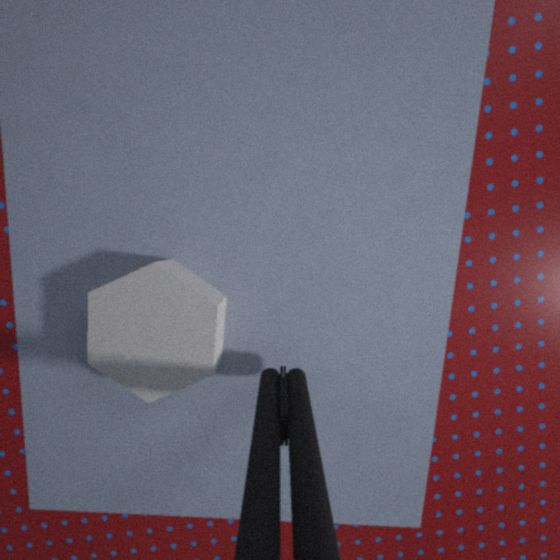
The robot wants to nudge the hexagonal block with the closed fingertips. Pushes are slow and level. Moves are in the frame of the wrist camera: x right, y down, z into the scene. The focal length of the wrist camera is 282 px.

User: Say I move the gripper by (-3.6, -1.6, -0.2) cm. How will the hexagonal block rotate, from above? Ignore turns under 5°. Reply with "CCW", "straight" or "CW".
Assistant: straight

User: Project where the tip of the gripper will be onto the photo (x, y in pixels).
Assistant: (200, 343)

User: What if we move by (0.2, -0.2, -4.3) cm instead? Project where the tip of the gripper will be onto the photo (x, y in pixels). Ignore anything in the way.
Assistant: (290, 423)
